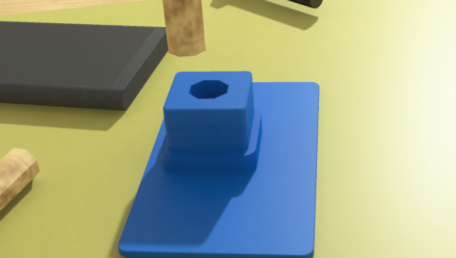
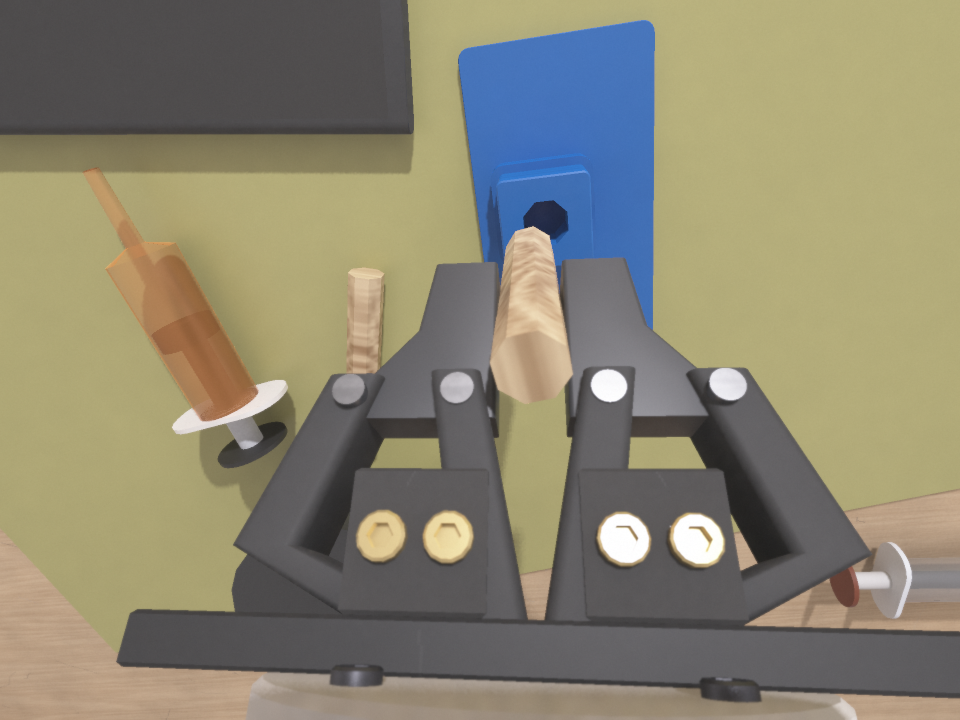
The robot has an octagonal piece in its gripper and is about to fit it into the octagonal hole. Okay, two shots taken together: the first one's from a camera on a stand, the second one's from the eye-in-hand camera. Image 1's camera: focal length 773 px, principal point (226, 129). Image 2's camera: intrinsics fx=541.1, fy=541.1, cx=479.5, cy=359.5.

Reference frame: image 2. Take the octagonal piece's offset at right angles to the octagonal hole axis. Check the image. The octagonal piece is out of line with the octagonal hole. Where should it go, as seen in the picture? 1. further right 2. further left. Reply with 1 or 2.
1
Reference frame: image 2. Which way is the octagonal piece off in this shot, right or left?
It's off to the left.
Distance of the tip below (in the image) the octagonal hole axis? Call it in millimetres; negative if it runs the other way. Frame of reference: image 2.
3.0
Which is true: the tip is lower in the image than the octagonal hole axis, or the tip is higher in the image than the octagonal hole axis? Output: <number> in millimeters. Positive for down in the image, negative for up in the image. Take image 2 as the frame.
3.0
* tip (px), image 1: (187, 48)
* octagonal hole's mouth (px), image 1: (208, 89)
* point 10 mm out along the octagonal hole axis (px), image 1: (205, 56)
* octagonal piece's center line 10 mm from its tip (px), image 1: (183, 12)
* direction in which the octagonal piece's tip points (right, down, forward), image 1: [0.07, 0.85, 0.52]
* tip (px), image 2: (529, 250)
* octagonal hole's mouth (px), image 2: (545, 223)
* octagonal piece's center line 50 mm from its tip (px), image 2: (531, 343)
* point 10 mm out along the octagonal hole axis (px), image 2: (547, 233)
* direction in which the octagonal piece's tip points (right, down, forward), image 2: [0.08, -0.44, 0.90]
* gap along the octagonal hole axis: 13.5 mm
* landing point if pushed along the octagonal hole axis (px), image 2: (529, 235)
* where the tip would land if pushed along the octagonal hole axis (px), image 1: (192, 93)
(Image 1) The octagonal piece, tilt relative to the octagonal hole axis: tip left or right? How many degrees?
0°
